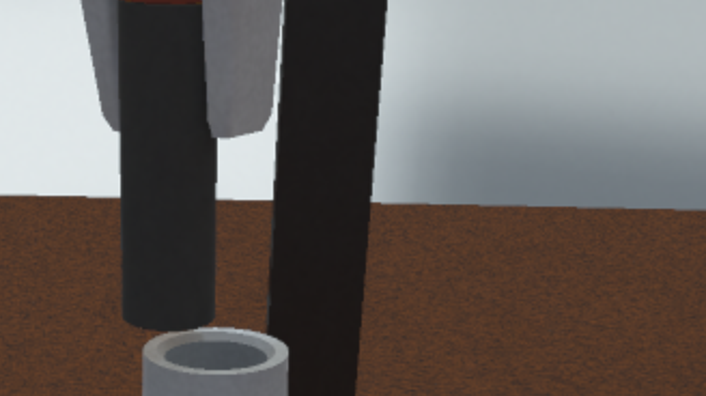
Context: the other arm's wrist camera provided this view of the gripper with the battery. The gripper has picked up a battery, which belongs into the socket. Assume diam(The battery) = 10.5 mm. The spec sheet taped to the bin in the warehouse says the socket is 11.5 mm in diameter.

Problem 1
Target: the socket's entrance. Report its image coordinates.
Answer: [216, 350]

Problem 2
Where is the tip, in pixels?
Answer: [168, 319]

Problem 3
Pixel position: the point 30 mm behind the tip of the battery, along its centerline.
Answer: [168, 45]

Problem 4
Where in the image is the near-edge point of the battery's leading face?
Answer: [168, 333]

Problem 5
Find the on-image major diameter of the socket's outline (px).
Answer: 103 px

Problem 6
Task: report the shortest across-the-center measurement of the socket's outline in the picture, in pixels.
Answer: 33 px

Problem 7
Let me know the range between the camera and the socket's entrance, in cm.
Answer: 15.6 cm

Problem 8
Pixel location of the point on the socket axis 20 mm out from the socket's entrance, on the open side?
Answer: [218, 171]

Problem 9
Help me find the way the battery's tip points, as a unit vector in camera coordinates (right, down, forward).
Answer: [-0.03, 0.93, 0.37]

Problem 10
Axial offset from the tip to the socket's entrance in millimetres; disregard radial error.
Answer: 2.3 mm

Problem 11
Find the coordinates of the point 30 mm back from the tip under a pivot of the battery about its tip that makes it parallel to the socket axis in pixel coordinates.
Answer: [168, 45]

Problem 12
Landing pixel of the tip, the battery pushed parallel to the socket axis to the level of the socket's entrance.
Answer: [168, 338]

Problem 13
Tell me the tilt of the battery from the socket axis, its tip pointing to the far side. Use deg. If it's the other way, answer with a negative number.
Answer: 0

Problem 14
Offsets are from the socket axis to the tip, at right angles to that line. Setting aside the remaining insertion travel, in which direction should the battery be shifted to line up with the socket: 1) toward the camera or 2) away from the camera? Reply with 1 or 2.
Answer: 1

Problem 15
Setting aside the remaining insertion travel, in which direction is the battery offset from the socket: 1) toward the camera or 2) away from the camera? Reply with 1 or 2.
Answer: 2

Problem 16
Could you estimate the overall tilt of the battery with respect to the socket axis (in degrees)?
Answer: 0 deg
